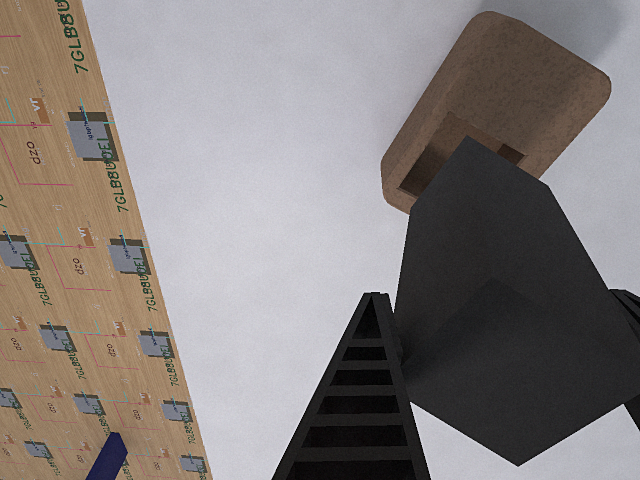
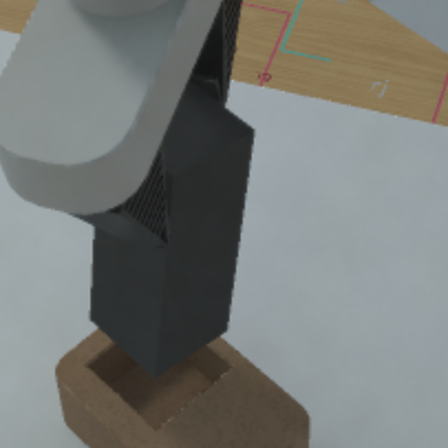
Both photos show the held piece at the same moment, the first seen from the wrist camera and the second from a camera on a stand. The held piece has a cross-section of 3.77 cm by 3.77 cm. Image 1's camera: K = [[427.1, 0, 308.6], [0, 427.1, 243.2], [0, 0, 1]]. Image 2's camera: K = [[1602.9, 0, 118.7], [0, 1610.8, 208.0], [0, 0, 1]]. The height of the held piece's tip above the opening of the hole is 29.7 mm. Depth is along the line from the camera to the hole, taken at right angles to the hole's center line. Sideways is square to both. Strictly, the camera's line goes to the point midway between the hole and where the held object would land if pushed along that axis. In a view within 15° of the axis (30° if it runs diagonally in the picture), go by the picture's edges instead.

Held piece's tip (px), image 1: [475, 197]
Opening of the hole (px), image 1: [459, 172]
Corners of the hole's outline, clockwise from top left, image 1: [449, 113], [525, 155], [468, 223], [398, 187]
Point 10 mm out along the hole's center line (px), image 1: [463, 181]
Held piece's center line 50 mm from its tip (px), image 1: [485, 257]
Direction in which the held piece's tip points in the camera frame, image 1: [0.26, -0.47, 0.84]
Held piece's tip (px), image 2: [158, 325]
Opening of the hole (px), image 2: [159, 365]
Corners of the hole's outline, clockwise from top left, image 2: [87, 364], [161, 305], [231, 365], [156, 428]
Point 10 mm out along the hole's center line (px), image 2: [157, 351]
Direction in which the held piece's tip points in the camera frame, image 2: [-0.04, 0.72, 0.70]
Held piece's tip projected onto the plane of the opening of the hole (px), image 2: [162, 367]
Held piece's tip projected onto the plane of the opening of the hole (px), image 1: [461, 169]
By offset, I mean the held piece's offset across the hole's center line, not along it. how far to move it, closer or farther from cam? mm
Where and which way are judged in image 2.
farther, 1.3 mm
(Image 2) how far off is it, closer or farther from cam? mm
closer, 1.3 mm
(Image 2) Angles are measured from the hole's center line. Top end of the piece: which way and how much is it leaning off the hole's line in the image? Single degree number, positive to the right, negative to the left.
7°
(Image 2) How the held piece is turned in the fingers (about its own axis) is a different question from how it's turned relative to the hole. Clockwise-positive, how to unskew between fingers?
-28°
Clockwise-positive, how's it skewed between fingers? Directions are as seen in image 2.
+28°
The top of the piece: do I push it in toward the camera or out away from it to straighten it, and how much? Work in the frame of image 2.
In toward the camera, 7 degrees
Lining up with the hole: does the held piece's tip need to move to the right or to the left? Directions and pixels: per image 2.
Left
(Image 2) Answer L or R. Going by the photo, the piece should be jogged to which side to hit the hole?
L
